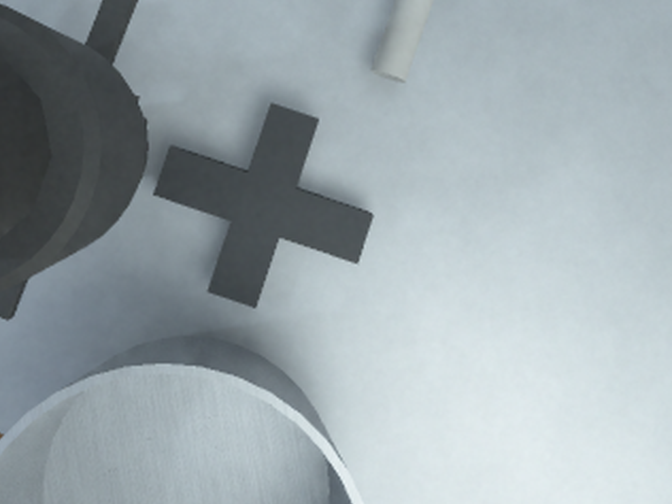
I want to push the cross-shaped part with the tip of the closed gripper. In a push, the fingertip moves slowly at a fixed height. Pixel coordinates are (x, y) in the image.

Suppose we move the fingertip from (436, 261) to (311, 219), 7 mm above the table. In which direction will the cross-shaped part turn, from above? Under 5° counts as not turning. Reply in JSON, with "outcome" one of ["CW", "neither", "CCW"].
{"outcome": "neither"}
